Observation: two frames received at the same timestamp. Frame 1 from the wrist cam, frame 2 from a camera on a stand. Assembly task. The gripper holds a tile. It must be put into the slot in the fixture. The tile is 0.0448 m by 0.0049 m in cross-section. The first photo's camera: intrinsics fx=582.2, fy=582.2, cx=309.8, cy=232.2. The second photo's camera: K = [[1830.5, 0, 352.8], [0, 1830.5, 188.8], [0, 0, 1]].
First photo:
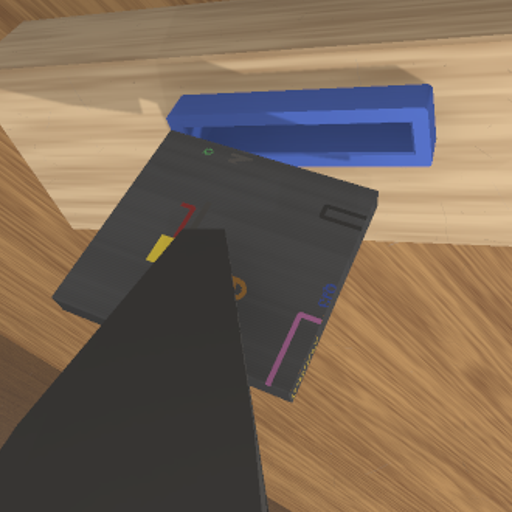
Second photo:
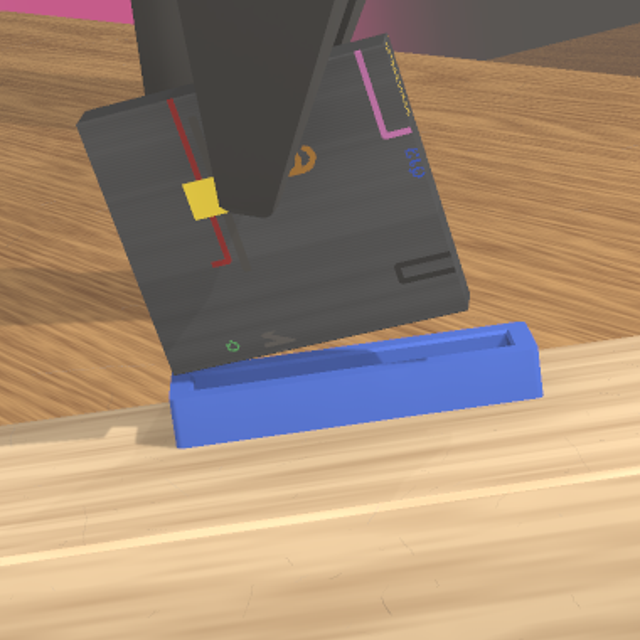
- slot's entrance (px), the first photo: (294, 140)
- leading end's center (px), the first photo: (271, 166)
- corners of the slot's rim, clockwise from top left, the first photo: (185, 129), (410, 123), (413, 153), (196, 154)
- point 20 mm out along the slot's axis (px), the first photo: (264, 210)
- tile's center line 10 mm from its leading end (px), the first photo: (249, 204)
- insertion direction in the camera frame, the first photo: [0.25, -0.72, 0.65]
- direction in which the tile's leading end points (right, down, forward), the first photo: [0.39, -0.79, 0.48]
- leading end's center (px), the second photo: (320, 336)
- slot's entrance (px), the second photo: (351, 359)
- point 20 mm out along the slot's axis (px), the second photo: (334, 228)
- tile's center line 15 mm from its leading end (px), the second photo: (288, 245)
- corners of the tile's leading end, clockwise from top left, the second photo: (180, 360), (470, 295), (468, 311), (173, 376)
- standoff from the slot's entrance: 5.0 mm
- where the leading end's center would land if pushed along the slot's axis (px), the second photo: (325, 368)
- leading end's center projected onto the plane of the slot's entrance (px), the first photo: (278, 150)

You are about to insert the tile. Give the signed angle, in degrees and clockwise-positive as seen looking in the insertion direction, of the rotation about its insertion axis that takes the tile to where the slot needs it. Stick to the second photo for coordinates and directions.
-12°

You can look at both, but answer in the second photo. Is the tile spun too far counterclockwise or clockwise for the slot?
Clockwise

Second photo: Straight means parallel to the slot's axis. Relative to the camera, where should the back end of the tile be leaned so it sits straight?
Away from the camera

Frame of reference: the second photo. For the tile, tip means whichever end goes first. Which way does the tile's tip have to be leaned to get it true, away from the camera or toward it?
Toward

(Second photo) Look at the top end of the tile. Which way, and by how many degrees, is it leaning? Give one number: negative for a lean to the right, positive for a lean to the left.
+11°

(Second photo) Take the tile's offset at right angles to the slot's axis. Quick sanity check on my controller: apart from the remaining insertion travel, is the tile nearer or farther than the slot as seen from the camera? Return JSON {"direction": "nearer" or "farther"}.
{"direction": "nearer"}

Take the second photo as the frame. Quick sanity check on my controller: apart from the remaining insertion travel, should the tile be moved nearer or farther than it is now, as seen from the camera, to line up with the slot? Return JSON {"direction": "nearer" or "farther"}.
{"direction": "farther"}

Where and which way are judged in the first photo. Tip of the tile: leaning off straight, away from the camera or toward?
Toward
